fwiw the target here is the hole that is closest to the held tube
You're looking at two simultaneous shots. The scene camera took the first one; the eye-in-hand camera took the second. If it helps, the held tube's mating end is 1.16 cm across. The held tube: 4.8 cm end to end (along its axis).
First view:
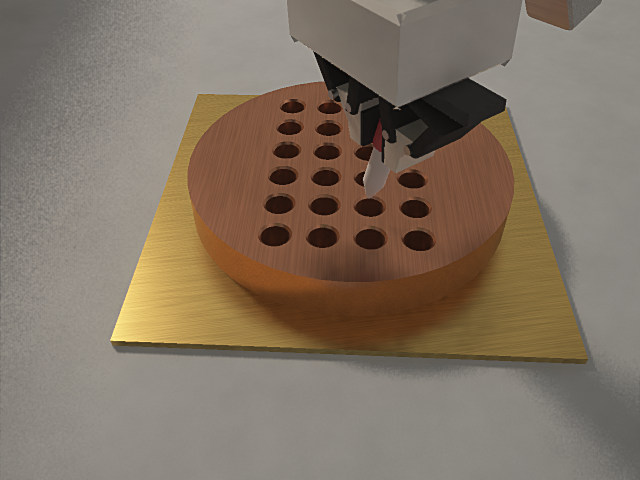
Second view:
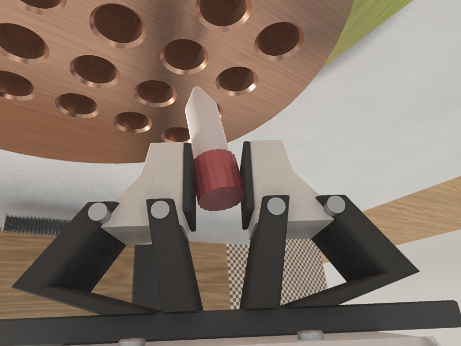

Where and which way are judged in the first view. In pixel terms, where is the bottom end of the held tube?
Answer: (368, 196)

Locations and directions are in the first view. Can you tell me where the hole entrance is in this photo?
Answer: (369, 205)

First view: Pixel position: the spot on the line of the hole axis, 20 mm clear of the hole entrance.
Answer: (371, 177)

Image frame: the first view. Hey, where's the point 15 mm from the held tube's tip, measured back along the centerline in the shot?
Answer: (376, 175)

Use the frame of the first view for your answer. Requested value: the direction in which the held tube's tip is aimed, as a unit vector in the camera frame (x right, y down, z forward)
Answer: [-0.19, 0.68, 0.71]

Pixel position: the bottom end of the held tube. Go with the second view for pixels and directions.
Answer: (196, 89)

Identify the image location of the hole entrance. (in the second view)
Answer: (184, 57)

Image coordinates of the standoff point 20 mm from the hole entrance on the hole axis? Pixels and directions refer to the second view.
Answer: (185, 101)

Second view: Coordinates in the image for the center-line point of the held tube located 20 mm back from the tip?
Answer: (205, 129)

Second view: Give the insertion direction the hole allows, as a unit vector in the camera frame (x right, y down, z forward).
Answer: [-0.07, -0.90, 0.42]

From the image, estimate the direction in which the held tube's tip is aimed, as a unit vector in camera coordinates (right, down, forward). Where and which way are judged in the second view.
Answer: [-0.21, -0.82, 0.54]

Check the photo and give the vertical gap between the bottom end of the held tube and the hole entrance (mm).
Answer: 11.5

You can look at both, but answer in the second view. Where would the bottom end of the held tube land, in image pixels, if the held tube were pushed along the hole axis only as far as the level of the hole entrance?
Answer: (195, 65)

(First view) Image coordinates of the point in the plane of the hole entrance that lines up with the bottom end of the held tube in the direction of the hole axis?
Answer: (367, 212)

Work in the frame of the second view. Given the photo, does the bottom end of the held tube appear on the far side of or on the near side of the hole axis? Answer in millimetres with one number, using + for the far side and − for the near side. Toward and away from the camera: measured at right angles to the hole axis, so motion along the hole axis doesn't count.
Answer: 4.0

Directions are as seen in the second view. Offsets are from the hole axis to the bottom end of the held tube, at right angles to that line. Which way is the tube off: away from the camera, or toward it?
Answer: away

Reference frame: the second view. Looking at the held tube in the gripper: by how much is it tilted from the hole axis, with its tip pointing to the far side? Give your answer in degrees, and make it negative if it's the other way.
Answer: 9

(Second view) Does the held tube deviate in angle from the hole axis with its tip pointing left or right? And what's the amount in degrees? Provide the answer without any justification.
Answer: 7° left

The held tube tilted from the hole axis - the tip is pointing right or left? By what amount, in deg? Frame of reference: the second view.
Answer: 7° left
